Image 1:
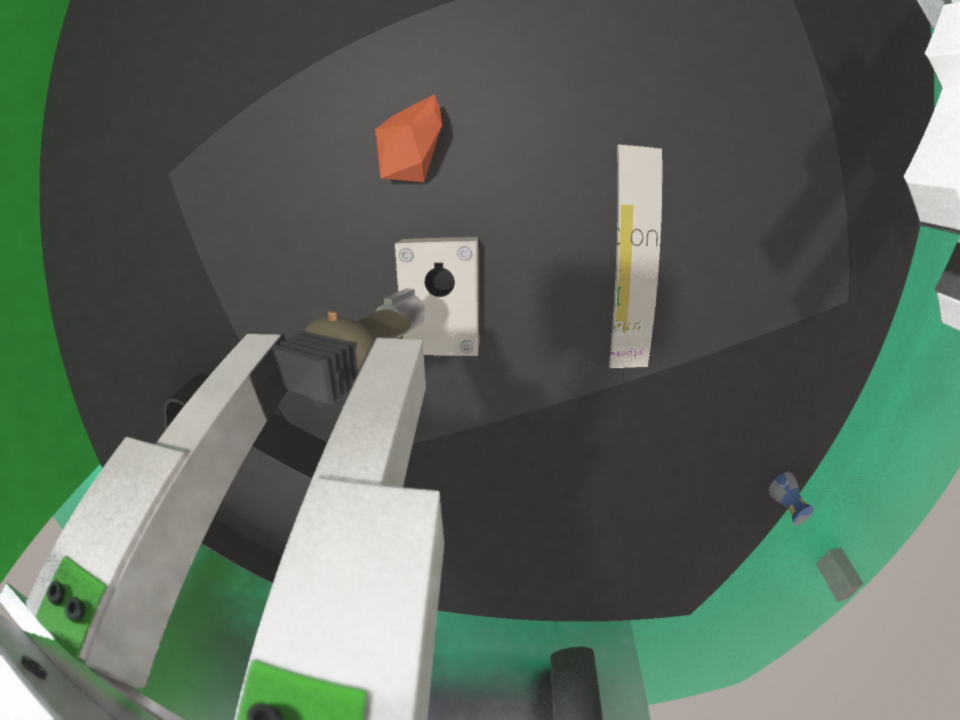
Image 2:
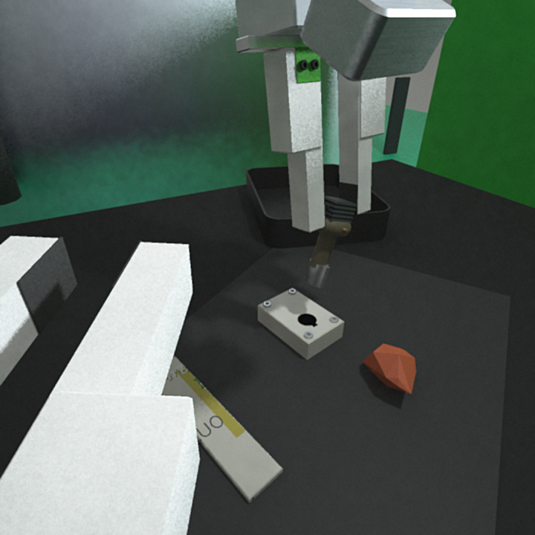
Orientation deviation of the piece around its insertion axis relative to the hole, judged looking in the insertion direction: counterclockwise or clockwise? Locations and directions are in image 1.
clockwise

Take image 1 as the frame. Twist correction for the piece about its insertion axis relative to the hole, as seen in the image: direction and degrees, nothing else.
counterclockwise 3°

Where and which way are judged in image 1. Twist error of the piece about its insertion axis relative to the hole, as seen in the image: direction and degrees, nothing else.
clockwise 3°

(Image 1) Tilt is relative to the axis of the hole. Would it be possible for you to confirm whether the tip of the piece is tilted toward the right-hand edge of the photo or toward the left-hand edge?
It is tilted toward the right-hand edge.

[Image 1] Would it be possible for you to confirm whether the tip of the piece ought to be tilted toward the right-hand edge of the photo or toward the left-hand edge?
It ought to be tilted toward the left-hand edge.

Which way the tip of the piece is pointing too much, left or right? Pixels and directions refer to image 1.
It points too much to the right.

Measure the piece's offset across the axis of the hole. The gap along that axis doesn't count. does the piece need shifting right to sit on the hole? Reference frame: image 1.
yes

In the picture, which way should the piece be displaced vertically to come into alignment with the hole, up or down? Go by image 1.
Up

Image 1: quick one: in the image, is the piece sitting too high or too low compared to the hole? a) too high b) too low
b
